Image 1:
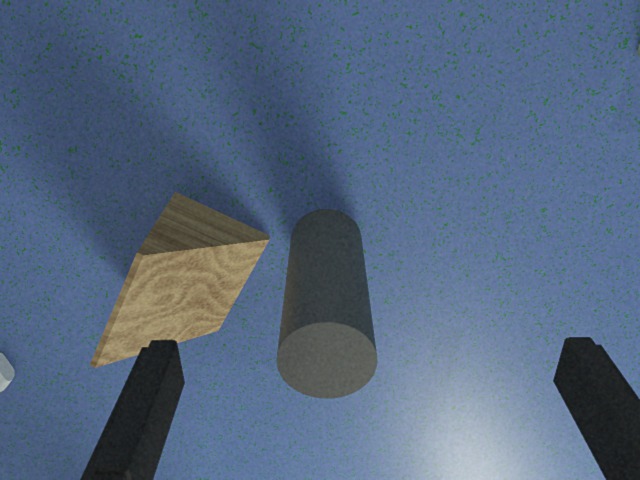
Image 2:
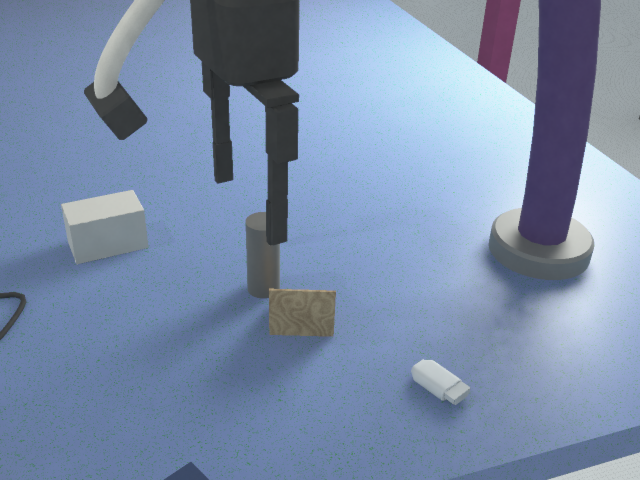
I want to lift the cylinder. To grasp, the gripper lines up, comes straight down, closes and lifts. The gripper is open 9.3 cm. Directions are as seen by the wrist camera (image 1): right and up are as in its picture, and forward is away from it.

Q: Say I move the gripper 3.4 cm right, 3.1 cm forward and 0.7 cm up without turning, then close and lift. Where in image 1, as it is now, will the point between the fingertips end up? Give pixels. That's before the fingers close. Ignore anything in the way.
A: (471, 313)

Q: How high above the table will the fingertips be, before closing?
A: 4.3 cm

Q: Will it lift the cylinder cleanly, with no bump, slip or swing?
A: No

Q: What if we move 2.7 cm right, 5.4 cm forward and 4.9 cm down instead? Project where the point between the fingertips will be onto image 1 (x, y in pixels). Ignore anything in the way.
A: (430, 464)
